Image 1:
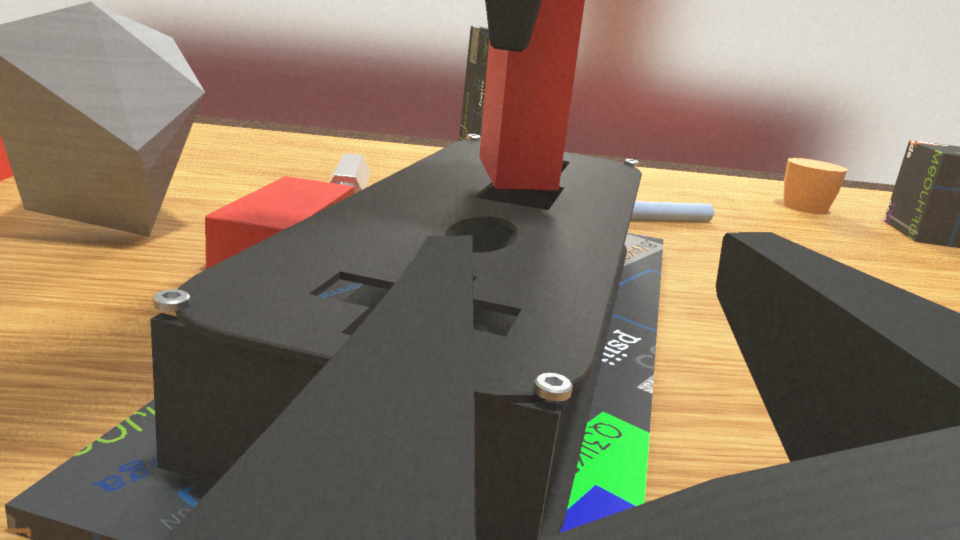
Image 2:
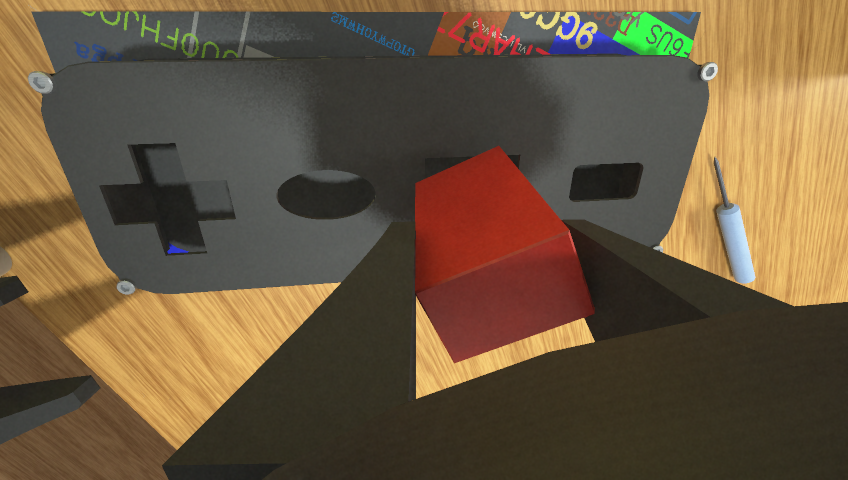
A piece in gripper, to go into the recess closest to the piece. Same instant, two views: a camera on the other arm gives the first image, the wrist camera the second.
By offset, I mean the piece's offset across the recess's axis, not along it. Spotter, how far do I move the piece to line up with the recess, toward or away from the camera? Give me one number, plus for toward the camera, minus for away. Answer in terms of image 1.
-3 mm
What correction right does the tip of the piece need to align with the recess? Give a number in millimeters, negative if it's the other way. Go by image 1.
2
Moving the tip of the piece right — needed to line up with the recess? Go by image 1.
yes
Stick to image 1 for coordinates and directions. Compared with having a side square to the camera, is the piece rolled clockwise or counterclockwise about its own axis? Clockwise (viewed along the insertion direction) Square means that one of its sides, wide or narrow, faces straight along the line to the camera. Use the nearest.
counterclockwise
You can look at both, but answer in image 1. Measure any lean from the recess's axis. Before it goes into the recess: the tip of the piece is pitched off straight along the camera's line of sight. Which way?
Away from the lens
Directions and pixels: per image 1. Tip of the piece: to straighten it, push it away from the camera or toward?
Toward
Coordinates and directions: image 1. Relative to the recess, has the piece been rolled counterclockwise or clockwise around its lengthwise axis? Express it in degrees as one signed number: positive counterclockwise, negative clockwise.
24
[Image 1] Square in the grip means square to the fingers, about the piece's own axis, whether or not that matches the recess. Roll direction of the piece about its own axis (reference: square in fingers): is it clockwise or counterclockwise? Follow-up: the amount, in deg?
counterclockwise, 24°
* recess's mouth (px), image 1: x=521, y=192
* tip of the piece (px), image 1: x=516, y=174
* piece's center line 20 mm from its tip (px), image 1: x=523, y=115
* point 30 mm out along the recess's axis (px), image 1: x=533, y=103
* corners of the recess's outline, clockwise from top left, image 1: x=473, y=197, x=498, y=176, x=564, y=187, x=548, y=210
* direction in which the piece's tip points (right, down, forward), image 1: [-0.08, 0.90, 0.44]
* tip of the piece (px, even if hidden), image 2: x=467, y=190
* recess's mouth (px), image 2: x=471, y=188
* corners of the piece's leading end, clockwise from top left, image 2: x=417, y=183, x=497, y=147, x=516, y=196, x=439, y=229
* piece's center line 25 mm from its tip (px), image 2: x=476, y=216
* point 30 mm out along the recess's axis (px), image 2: x=493, y=220
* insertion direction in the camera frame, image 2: [-0.12, -0.44, 0.89]
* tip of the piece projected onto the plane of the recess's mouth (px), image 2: x=463, y=184
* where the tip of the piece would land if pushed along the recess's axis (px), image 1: x=514, y=193
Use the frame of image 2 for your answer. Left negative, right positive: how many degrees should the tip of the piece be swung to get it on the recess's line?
-6°
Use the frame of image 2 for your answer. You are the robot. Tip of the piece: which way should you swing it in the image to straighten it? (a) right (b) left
b
